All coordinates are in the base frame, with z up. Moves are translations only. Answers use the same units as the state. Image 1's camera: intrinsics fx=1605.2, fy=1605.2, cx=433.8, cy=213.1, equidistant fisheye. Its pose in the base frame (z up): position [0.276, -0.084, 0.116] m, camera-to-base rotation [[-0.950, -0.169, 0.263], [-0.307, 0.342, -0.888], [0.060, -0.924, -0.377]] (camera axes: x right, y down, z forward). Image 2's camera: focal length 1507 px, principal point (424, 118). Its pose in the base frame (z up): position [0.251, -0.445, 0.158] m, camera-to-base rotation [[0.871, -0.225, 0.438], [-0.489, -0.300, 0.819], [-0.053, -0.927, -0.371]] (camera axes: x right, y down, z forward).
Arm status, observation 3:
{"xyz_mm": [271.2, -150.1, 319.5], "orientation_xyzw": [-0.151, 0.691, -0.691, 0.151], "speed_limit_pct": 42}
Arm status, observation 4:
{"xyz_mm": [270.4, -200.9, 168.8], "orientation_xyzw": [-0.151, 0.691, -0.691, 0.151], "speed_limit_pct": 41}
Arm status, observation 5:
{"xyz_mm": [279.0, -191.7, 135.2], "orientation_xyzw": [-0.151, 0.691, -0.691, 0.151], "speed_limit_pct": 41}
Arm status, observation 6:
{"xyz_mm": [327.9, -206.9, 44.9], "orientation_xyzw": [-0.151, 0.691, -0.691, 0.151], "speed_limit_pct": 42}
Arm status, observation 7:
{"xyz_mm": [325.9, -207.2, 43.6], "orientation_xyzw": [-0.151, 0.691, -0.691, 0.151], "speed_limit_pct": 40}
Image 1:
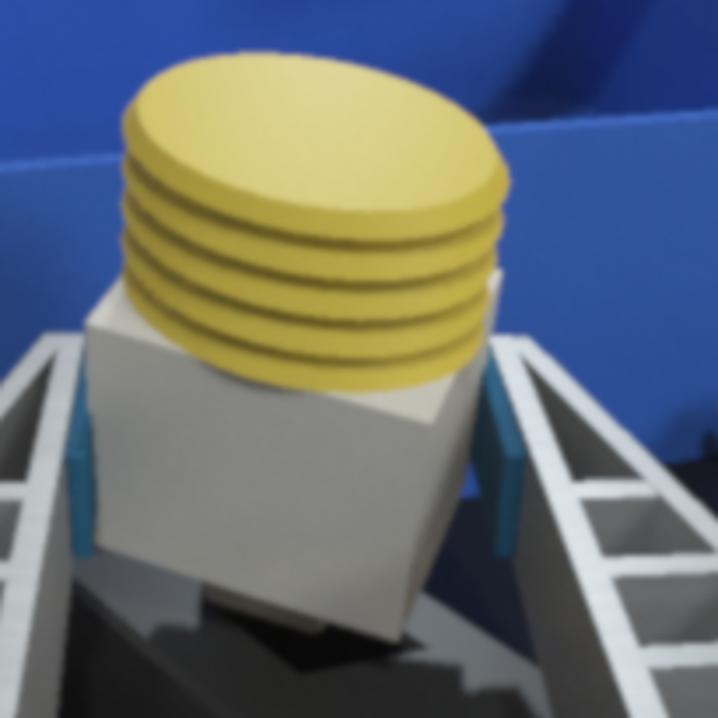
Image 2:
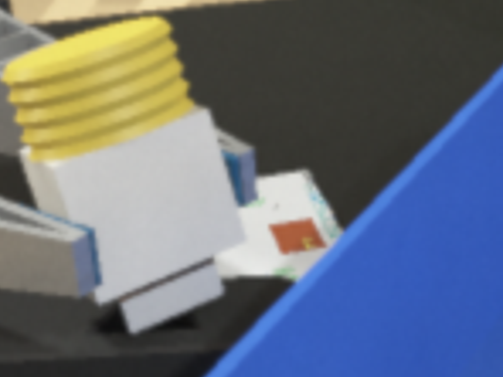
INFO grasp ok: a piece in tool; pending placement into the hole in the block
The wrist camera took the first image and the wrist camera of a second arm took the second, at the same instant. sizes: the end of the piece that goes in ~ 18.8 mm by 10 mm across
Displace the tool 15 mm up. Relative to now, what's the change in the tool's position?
[0.0, 0.0, 15.0]
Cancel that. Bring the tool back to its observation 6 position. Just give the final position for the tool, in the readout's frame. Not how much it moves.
[327.9, -206.9, 44.9]
